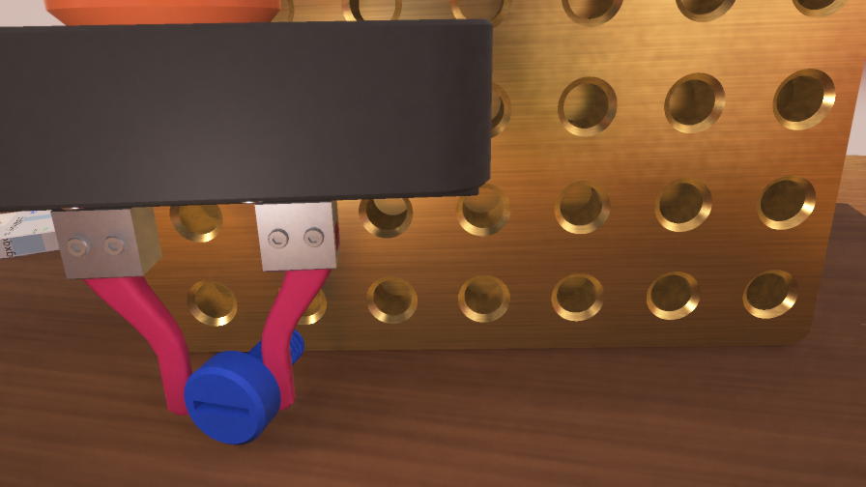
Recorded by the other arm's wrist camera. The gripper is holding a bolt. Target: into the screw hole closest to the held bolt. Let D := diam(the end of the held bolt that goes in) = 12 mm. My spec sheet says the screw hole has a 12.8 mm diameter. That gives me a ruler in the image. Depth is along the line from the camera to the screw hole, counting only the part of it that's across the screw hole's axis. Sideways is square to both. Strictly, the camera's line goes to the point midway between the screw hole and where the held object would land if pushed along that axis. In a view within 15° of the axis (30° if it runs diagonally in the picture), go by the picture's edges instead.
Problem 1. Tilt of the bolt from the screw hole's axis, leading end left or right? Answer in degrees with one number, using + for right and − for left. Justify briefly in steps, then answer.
Leading end at [287, 341]
30 mm back along its center line: [231, 398]
If it were straight, that would be at [254, 400]
The difference has a component of 21.1 px left
At about 3.97 px/mm, that's 21.1 / 3.97 = 5.3 mm
Its tail end leans asin(5.3 / 30) = 10° that way, so its leading end points right
Answer: 10
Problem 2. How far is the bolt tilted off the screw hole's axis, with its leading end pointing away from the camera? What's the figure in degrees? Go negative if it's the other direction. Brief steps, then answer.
Leading end at [287, 341]
30 mm back along its center line: [231, 398]
If it were straight, that would be at [254, 400]
The difference has a component of 10.3 px farther from the camera
At about 3.24 px/mm, that's 10.3 / 3.24 = 3.2 mm
Its tail end leans asin(3.2 / 30) = 6° that way, so its leading end points closer to the camera
Answer: -6
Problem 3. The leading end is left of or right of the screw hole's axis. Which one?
Right
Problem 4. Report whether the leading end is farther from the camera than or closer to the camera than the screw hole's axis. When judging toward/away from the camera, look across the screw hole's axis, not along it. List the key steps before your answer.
Leading end at [287, 341], screw hole at [301, 301]
Gap along the axis ≈ 17.8 mm
Pushed straight in, it lands at [302, 315]
Its miss has a component of 11.1 px farther from the camera
Scale that way ≈ 2.69 px/mm
Offset = 11.1 / 2.69 = 4.1 mm
Answer: Farther
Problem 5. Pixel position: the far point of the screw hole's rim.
[292, 316]
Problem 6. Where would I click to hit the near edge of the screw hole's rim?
[309, 286]
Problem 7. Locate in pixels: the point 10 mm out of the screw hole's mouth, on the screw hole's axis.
[293, 315]
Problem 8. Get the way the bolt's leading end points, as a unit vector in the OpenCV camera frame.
[0.25, -0.33, 0.91]
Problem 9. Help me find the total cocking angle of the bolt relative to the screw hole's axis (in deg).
12
